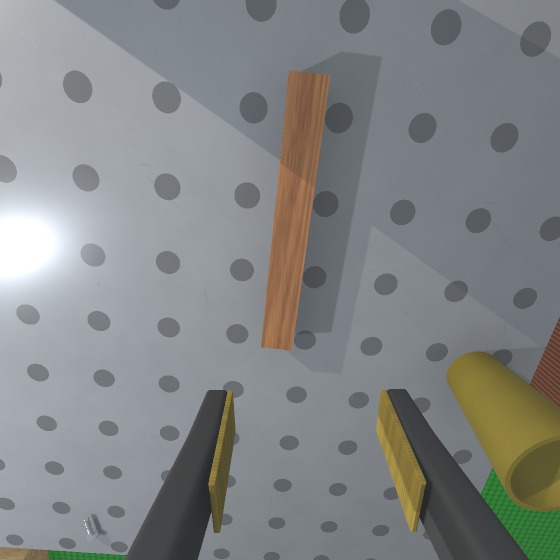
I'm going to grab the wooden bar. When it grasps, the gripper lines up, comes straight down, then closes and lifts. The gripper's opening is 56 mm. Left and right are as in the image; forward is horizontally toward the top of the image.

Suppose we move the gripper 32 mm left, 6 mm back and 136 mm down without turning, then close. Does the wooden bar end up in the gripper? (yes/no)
no

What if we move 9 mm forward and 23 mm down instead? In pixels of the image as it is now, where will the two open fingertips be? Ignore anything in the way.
(239, 357) and (366, 357)

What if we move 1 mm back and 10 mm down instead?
(237, 395) and (371, 394)
